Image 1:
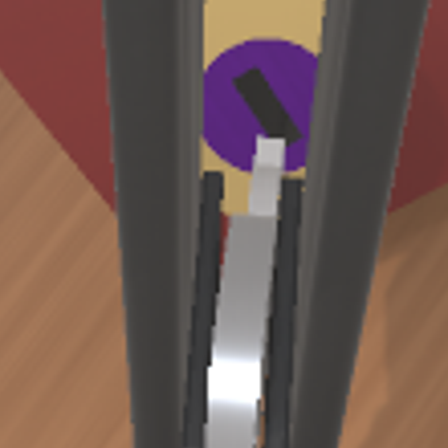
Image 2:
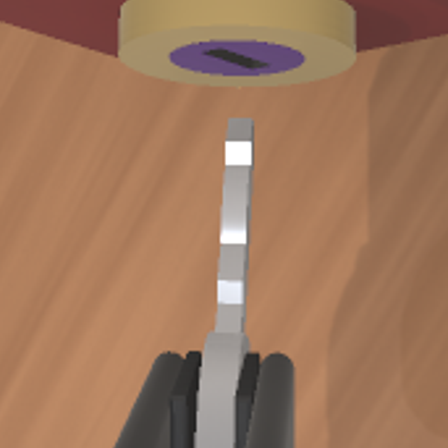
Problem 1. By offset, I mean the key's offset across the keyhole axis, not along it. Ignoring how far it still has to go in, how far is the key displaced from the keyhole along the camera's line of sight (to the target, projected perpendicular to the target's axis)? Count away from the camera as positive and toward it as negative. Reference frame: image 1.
+0.7 mm
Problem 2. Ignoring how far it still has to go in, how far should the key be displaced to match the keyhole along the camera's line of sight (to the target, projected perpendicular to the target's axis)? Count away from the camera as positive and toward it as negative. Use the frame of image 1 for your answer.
-0.7 mm
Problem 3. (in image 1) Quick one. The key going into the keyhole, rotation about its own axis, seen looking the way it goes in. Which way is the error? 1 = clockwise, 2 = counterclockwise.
1
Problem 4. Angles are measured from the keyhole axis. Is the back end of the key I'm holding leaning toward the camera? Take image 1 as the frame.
Yes.
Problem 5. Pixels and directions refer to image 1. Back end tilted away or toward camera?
toward
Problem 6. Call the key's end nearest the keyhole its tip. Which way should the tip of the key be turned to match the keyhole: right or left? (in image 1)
Left
